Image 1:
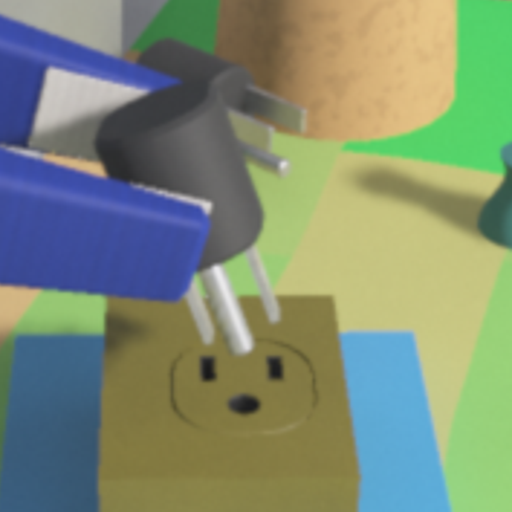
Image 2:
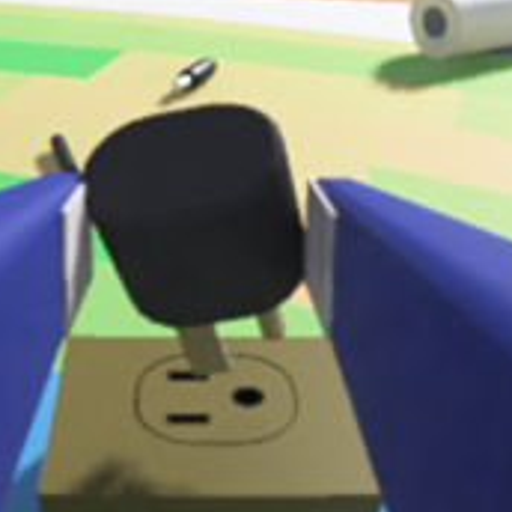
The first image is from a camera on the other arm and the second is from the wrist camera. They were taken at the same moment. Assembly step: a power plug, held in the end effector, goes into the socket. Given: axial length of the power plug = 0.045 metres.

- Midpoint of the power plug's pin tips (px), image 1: (242, 338)
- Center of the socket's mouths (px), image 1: (242, 384)
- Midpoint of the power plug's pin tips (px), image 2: (240, 336)
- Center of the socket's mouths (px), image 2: (215, 396)
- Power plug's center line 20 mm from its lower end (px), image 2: (216, 266)
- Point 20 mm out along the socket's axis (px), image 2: (218, 304)
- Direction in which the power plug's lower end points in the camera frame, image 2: [0.22, 0.64, 0.74]
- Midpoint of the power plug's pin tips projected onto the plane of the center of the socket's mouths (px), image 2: (238, 398)
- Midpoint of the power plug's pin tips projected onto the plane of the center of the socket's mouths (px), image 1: (240, 398)
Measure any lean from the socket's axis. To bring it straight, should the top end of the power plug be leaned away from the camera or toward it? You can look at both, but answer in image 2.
Lean it 22 degrees away from the camera.
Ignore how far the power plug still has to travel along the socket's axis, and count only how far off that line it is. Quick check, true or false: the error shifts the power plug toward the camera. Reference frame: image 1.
True
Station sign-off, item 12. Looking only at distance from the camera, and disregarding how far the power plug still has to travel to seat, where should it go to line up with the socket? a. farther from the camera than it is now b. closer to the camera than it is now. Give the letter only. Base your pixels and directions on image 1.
a
